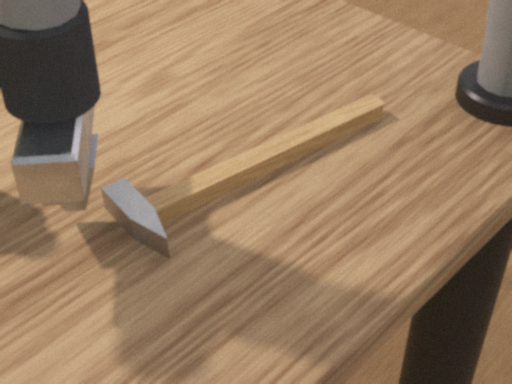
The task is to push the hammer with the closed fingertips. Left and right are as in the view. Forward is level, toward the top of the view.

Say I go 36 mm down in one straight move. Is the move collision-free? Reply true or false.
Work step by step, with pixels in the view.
Path of the gripper's tip: (76, 209) to (82, 243)
Height above the table: 11 mm to -25 mm
After 12 mm, a finger hits the table at (70, 221).
Answer: false
